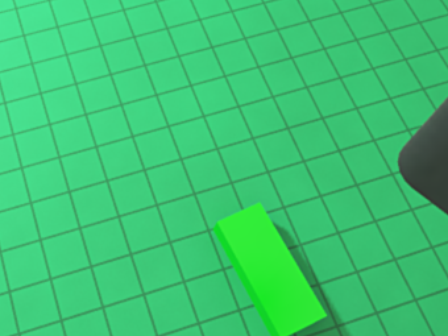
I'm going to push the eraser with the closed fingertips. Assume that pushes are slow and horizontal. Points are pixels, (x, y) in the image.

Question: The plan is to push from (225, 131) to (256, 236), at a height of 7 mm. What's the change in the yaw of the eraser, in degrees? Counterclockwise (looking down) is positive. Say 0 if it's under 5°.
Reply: 0
